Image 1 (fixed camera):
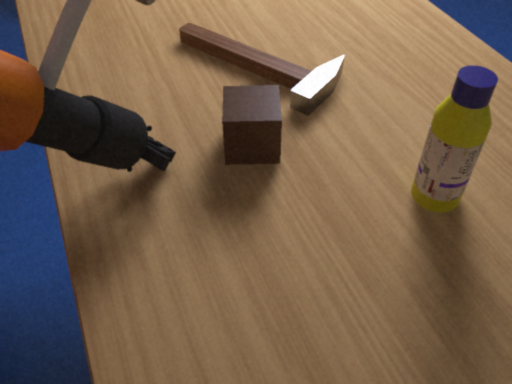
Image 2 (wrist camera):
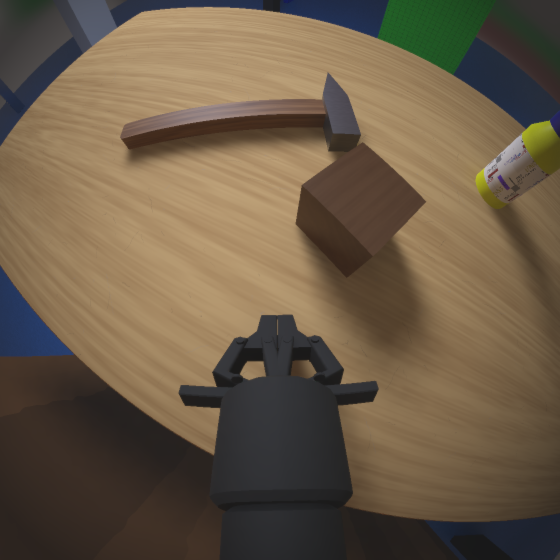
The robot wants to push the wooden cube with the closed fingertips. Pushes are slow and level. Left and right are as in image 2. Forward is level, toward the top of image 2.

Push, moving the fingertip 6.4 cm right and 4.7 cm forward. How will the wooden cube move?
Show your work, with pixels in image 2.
The push goes from [277, 321] to [370, 250].
In image 2, it goes mostly right.
The center of mass is at [356, 212]. Projected to the push's height, it's at [348, 223].
The push's line passes below the center of mass.
Pushing right, below the center of mass, turns it counterclockwise.
Answer: It slides, and turns counterclockwise by about 40° (seen from above).
